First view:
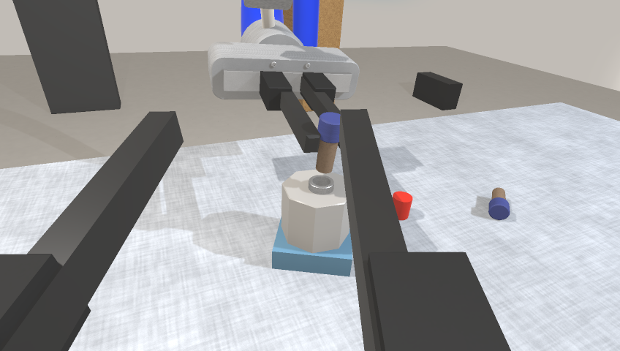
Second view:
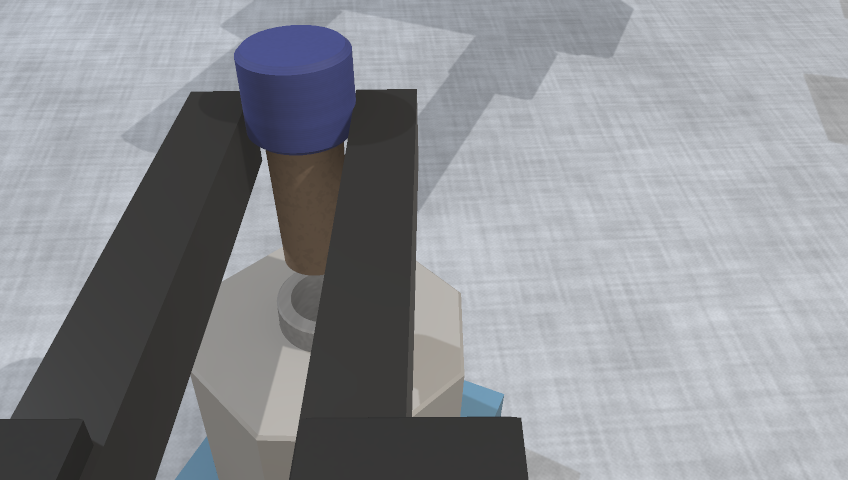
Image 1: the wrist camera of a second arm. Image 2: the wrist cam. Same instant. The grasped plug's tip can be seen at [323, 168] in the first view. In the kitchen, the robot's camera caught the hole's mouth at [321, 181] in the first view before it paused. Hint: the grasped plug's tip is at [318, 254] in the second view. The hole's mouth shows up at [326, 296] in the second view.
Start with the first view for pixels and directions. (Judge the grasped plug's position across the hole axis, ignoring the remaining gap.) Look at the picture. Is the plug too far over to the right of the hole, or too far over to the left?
right
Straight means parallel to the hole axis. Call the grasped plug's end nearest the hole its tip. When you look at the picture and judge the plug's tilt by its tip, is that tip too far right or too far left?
The tip is too far left.
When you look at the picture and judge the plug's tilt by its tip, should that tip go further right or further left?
The tip should go further right.
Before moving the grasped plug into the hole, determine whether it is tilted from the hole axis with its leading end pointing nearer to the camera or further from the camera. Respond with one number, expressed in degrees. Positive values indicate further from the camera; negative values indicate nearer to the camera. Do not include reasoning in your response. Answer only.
4
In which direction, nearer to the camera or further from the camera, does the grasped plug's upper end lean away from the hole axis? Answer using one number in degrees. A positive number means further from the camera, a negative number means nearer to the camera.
-4
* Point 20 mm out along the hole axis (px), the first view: [323, 158]
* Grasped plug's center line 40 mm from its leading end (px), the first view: [332, 121]
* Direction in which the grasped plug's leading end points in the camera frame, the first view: [-0.13, 0.81, 0.57]
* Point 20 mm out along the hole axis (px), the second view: [320, 222]
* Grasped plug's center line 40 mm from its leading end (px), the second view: [294, 64]
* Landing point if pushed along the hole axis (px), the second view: [321, 294]
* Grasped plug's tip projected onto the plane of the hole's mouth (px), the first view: [322, 181]
